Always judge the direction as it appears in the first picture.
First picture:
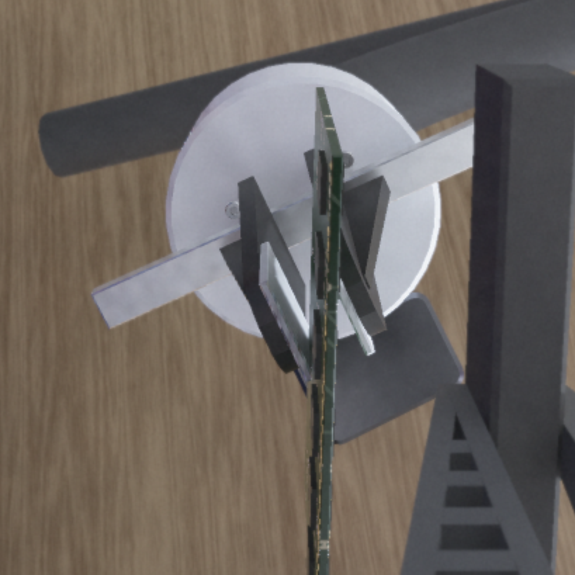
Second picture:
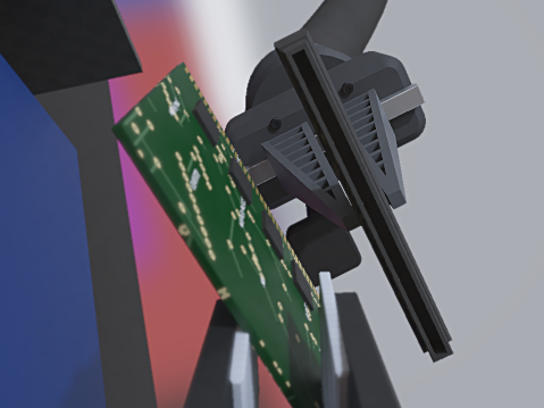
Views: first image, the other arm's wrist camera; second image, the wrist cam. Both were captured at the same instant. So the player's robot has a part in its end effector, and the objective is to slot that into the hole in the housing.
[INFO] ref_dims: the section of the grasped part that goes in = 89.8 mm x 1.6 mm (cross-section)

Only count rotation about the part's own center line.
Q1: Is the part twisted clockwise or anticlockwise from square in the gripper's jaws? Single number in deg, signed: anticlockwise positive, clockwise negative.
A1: -26
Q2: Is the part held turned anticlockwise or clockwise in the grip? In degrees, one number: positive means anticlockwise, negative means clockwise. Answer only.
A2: -26
